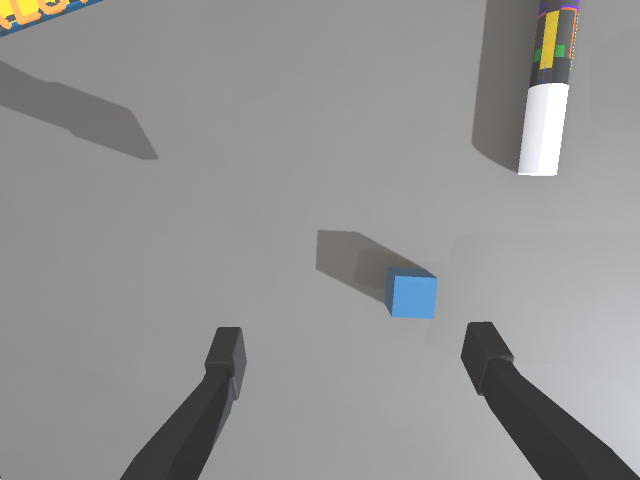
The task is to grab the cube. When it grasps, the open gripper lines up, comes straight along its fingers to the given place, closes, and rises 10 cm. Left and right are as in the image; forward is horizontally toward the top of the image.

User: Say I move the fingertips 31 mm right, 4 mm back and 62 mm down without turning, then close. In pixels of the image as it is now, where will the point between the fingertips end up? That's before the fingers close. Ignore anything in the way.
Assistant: (404, 299)

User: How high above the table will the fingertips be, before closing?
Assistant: 10 mm

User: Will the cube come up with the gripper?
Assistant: Yes.
